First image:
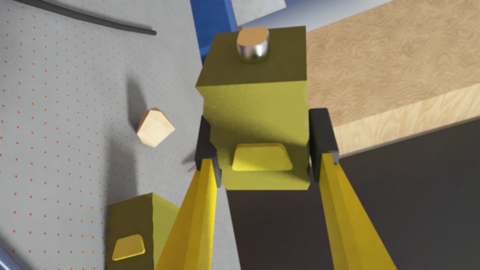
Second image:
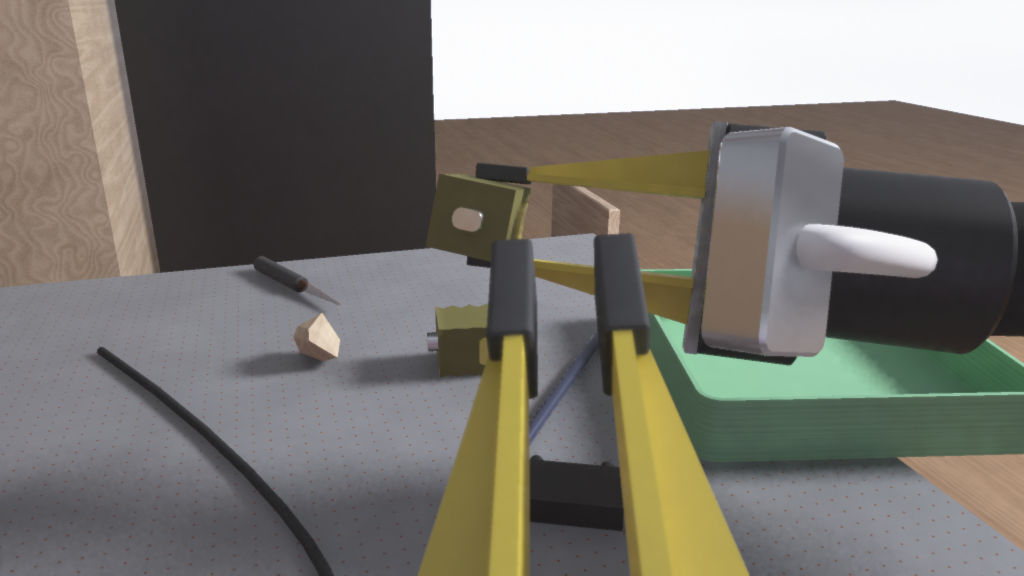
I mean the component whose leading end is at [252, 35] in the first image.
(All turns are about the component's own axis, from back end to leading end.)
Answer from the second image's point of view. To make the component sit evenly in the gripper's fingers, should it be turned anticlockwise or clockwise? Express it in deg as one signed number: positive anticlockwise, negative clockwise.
6
